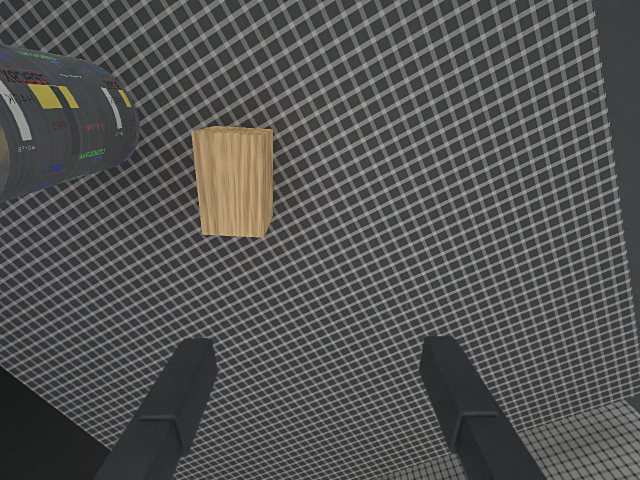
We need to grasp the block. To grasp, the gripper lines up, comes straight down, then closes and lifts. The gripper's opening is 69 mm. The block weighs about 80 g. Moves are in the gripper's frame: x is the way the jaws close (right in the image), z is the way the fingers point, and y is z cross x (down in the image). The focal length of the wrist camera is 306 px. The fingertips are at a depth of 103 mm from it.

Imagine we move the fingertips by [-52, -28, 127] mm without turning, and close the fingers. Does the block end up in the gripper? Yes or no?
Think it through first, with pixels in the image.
Open fingertips: [188, 183] and [290, 182]
Their height above the table: 35 mm
Way in: clear.
The fingers overlap it by 13 mm from their tips.
Width at the pads: 42 mm
Once gripped, the pads press on it head-on.
Weight: about 80 g
Center of mass: [239, 179], 1 mm horizontally from the middle of where it's gripped
The pads can hold that.
Answer: Yes

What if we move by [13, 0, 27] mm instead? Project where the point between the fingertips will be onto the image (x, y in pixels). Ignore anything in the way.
[349, 305]

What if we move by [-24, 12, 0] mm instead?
[250, 381]

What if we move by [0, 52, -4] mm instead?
[319, 462]

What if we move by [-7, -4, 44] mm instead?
[302, 276]

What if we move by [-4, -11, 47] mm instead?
[309, 261]

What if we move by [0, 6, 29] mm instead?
[318, 315]
